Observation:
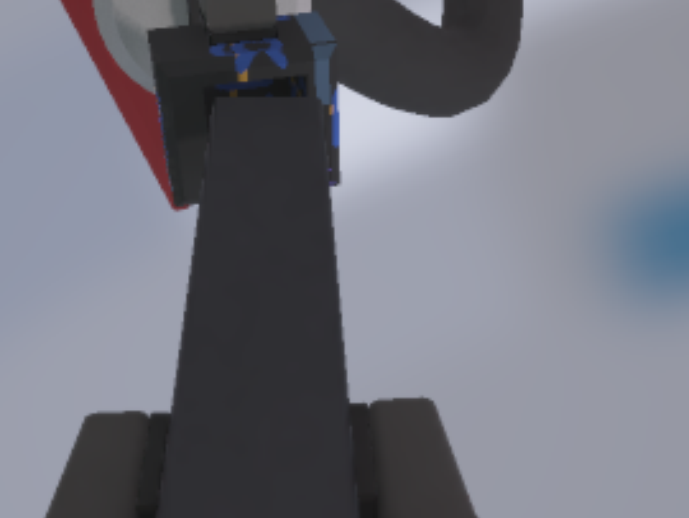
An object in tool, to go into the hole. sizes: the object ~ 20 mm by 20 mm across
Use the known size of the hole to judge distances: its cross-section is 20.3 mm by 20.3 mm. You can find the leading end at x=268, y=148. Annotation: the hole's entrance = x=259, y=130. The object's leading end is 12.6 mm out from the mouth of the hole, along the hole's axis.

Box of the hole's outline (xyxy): [202, 74, 311, 182]
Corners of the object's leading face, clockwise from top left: x=212, y=96, x=322, y=96, x=320, y=196, x=217, y=196
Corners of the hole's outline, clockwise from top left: x=202, y=86, x=307, y=74, x=311, y=170, x=213, y=182
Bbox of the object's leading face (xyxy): [212, 96, 322, 196]
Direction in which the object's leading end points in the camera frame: [-0.03, -0.62, 0.79]
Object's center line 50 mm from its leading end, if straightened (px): x=326, y=293
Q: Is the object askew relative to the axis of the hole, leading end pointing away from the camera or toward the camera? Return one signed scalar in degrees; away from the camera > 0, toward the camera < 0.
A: 3.7
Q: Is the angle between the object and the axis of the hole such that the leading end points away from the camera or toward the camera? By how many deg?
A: Away, 3.7°
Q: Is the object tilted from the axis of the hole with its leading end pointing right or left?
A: Right
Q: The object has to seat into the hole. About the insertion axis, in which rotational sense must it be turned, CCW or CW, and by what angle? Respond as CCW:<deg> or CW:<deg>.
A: CCW:3.1
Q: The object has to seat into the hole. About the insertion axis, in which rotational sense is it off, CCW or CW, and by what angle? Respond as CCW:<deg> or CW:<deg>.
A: CW:3.1
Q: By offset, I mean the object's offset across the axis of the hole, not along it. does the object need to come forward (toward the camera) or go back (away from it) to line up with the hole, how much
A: back, 2.0 mm
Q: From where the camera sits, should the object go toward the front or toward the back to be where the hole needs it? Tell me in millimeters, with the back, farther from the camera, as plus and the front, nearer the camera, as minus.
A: +2.0 mm
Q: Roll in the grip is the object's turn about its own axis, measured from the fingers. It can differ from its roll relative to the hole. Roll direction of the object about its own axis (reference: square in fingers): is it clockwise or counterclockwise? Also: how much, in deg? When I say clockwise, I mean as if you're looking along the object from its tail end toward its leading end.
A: Clockwise, 3.1°
